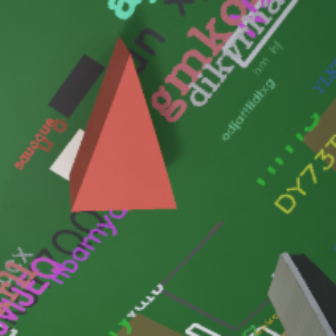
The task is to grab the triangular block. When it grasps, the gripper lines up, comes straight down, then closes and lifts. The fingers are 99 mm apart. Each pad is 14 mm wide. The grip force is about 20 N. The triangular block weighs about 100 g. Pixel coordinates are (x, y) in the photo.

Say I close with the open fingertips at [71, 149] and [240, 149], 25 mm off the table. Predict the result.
It's held firmly, and lifts cleanly.
